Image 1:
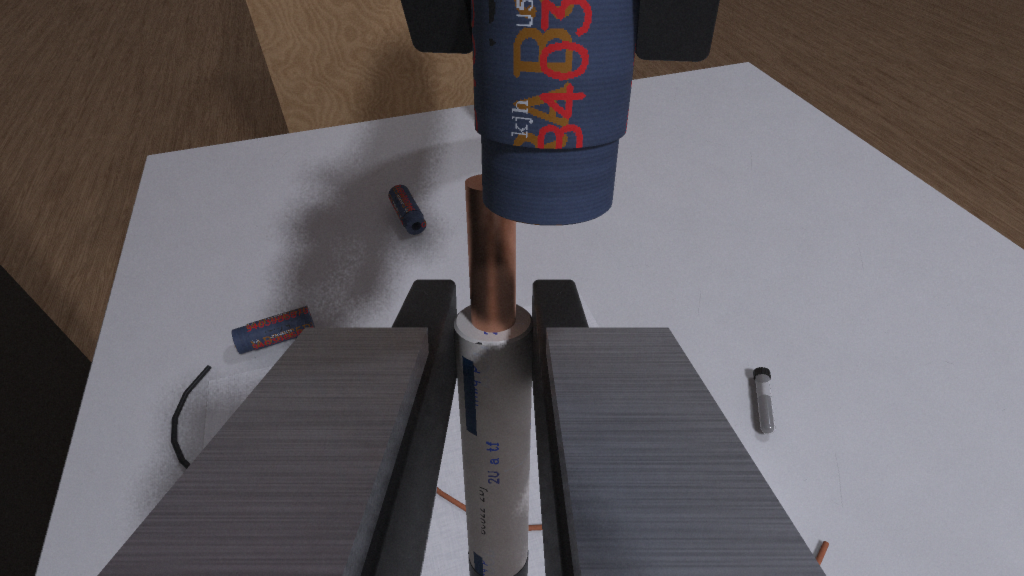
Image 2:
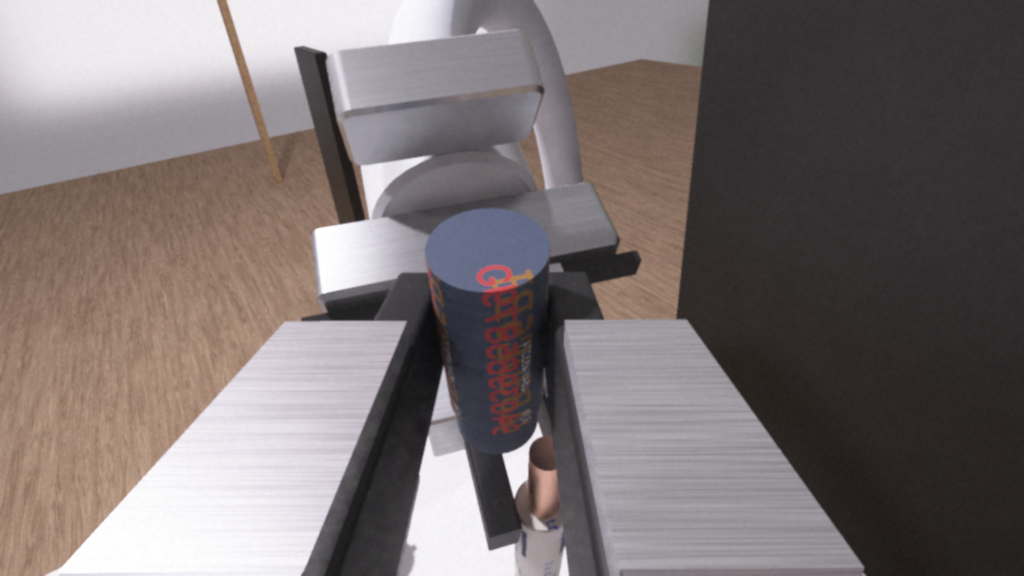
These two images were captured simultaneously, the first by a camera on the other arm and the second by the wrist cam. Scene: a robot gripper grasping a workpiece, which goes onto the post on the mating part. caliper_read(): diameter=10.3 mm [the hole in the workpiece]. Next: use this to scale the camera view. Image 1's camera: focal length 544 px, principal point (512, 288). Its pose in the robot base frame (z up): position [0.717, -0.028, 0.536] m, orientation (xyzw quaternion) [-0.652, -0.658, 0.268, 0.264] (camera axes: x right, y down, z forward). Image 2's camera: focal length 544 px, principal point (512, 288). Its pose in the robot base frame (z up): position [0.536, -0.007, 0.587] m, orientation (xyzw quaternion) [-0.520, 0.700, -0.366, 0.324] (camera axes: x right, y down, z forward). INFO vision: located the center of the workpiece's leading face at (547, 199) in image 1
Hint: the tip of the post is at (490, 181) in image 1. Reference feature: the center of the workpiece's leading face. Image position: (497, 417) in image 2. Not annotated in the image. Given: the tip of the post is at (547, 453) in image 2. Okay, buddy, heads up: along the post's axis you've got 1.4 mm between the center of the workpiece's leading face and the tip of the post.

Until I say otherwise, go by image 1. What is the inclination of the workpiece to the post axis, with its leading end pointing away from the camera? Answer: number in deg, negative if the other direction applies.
0.4
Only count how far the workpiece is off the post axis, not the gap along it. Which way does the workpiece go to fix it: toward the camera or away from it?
Away from the camera, 12.7 mm.
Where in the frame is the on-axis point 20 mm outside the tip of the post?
(488, 69)
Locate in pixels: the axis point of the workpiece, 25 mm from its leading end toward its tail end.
(553, 36)
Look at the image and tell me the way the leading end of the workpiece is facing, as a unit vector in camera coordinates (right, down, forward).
[-0.01, 0.86, 0.51]
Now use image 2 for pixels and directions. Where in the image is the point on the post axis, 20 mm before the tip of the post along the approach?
(551, 412)
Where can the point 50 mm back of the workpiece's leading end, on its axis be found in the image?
(490, 288)
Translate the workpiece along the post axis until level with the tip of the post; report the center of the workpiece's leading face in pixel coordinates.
(497, 420)
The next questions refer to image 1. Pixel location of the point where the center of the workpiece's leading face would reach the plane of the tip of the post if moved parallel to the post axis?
(546, 207)
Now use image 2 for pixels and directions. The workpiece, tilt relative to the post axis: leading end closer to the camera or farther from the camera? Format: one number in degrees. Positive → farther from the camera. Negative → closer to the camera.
-0.3
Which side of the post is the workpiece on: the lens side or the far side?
the far side
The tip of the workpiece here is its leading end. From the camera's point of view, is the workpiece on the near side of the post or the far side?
The far side.
